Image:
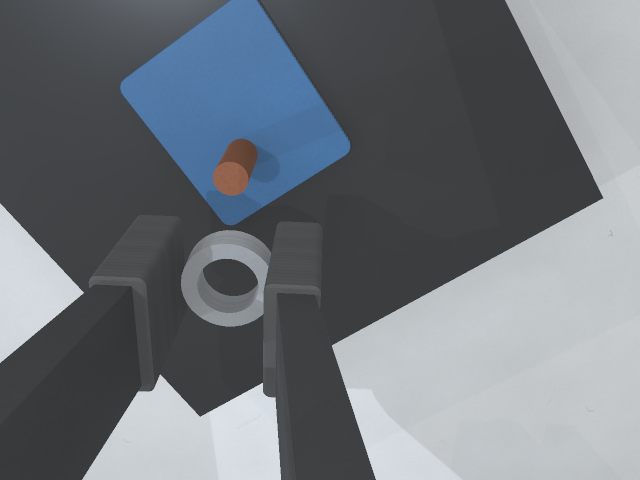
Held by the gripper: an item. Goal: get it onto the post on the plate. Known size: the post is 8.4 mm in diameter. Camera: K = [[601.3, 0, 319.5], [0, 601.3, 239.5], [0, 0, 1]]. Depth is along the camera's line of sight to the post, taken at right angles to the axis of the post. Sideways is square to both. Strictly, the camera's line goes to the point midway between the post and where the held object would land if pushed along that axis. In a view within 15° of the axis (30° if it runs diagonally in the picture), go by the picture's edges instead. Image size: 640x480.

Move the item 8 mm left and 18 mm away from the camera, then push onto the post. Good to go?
No. That move goes the wrong way. Move the item 8 mm left and 18 mm towards the camera. Then push it straight on.
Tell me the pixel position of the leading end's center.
(232, 270)
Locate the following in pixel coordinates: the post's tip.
(230, 178)
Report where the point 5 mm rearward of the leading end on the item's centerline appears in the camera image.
(229, 280)
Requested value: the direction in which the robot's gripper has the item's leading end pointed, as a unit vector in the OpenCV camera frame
[-0.01, -0.40, 0.92]
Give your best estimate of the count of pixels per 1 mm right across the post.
4.3
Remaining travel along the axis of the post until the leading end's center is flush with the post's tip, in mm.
9 mm
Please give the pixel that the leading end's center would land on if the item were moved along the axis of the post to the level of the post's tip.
(237, 252)
